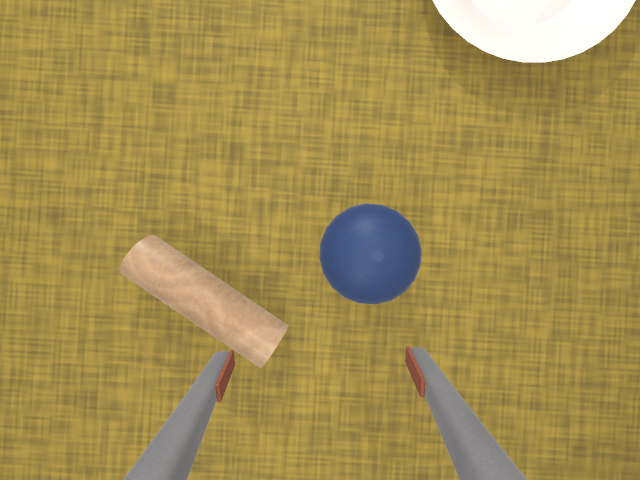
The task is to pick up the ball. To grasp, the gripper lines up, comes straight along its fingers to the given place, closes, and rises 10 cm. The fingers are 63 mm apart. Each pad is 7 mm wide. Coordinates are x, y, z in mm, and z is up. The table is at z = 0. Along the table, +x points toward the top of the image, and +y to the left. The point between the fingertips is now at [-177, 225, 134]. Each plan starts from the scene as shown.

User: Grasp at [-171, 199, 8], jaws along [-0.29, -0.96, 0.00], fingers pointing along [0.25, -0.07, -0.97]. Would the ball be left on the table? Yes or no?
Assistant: Yes

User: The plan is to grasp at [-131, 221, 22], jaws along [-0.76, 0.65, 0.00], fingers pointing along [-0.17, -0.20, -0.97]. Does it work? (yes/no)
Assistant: no

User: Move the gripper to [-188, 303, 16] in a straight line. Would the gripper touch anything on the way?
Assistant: Yes

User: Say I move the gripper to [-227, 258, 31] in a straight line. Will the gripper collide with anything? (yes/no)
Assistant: no

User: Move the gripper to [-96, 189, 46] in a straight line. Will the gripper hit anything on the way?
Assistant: No
